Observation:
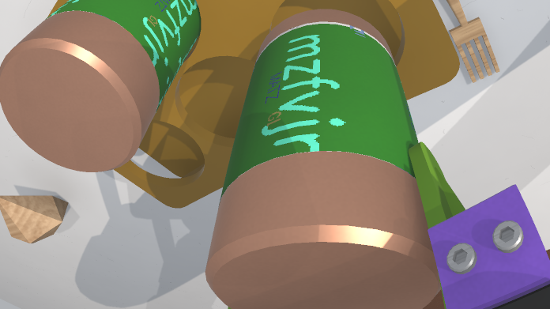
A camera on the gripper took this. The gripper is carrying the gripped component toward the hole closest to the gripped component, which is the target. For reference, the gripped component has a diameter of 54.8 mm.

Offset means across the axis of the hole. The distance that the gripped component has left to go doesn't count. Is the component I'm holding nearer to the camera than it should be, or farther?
It's farther than it should be.

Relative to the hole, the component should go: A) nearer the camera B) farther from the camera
A

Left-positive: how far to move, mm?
-6 mm
